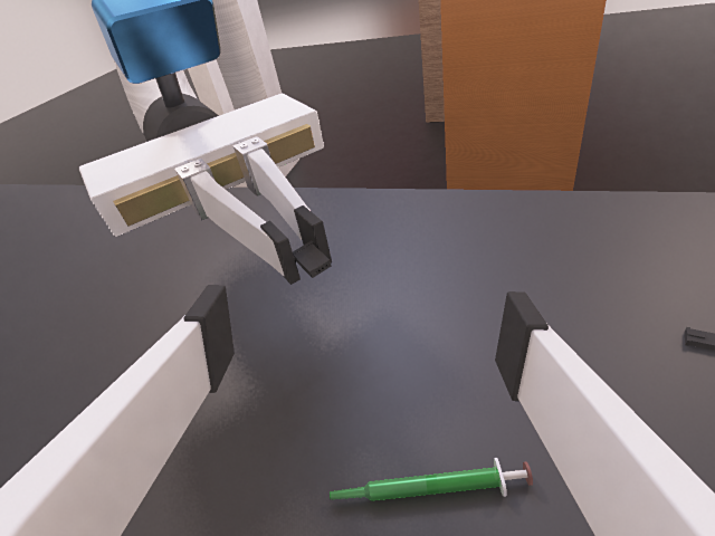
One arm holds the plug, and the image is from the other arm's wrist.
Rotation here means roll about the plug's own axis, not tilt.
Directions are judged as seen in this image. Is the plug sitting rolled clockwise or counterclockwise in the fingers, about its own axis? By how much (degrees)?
Counterclockwise, 5 deg
